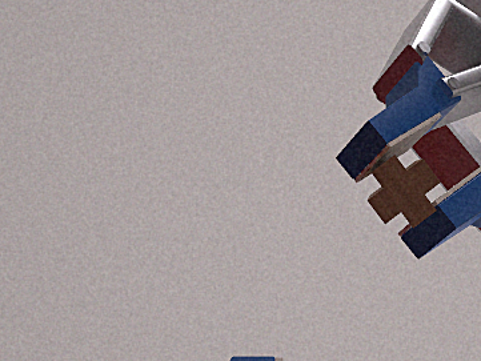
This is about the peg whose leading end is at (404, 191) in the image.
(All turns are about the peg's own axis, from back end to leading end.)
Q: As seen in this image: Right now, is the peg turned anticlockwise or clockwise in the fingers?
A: clockwise
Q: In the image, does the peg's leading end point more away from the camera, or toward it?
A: toward
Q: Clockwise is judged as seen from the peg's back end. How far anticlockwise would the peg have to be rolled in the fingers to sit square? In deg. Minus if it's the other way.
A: -2
